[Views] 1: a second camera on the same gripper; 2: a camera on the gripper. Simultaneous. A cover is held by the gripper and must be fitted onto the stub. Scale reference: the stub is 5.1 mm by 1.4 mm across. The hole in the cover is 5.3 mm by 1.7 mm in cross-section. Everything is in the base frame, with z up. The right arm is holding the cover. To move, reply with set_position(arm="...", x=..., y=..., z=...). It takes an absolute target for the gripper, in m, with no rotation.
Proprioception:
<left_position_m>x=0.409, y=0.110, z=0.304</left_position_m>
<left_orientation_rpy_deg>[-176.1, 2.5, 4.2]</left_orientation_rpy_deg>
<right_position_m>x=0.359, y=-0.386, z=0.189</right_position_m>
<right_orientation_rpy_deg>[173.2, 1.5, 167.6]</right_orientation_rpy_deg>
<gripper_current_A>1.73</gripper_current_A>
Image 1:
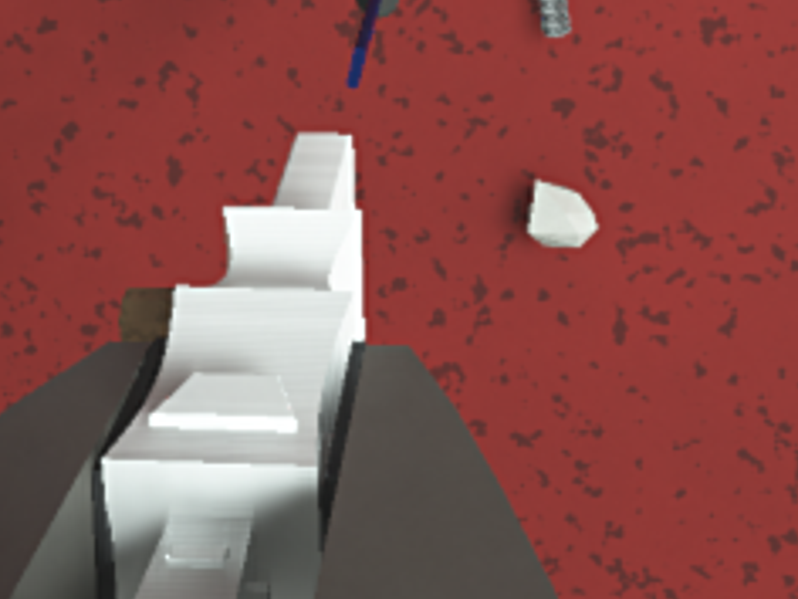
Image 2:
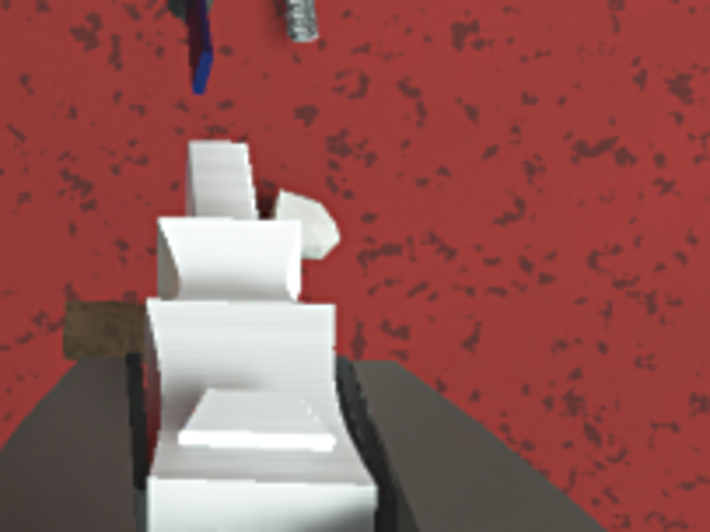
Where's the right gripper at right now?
x=0.359, y=-0.386, z=0.189
